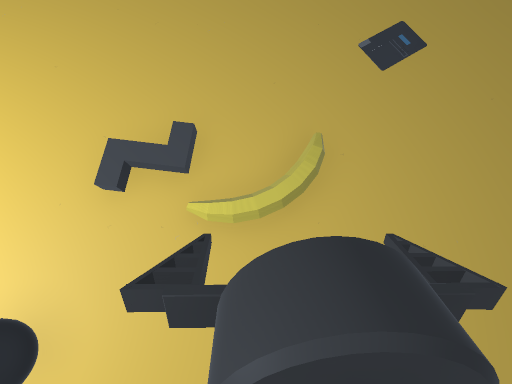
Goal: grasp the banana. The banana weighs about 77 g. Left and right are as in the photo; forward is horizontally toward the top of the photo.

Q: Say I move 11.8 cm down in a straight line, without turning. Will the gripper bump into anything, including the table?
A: No.
